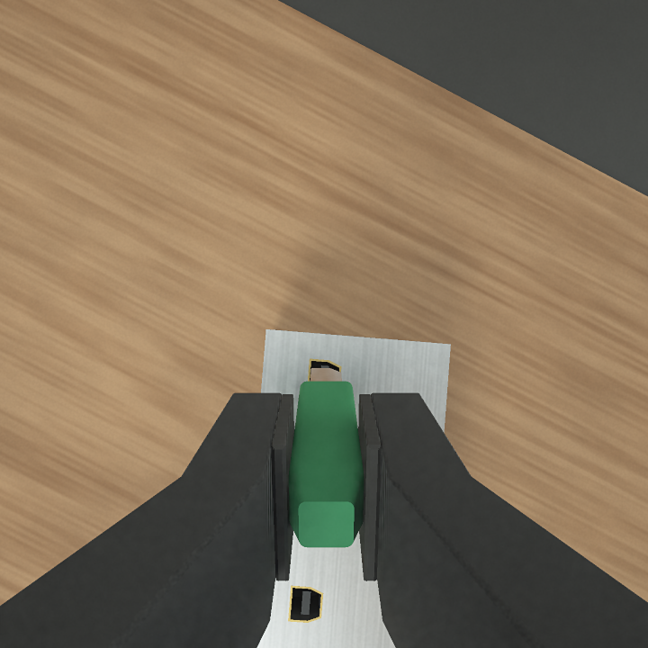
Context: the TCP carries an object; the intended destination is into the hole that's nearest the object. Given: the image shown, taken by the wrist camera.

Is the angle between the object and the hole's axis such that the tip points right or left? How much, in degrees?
right, 1°
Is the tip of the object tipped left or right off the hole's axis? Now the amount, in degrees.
right, 1°
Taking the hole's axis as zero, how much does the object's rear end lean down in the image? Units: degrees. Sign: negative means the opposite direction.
17
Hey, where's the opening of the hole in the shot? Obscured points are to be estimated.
x=324, y=377
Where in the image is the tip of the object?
x=326, y=382
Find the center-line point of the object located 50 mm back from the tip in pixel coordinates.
x=326, y=514
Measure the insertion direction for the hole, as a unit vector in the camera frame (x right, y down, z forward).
[-0.03, 0.02, 1.00]
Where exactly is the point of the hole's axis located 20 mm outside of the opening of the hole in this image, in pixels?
x=326, y=385
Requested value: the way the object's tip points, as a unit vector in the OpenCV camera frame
[0.00, -0.27, 0.96]
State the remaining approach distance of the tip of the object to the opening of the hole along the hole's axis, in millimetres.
Can't tell exactly from nearly end-on: about 13 to 28 mm. A side view would settle it.
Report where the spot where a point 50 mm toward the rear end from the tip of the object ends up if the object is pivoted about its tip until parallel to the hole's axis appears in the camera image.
x=335, y=418
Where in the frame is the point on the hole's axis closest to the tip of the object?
x=325, y=383
